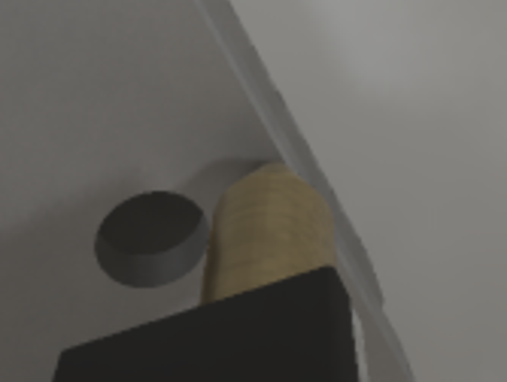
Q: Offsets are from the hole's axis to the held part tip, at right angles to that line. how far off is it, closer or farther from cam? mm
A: closer, 5.4 mm
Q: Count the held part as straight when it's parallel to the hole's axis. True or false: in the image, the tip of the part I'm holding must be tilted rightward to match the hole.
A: False
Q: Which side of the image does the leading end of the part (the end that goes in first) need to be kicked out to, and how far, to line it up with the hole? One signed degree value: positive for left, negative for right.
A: 14°
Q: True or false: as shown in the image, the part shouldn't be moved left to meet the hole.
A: False
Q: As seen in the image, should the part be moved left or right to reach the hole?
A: Left
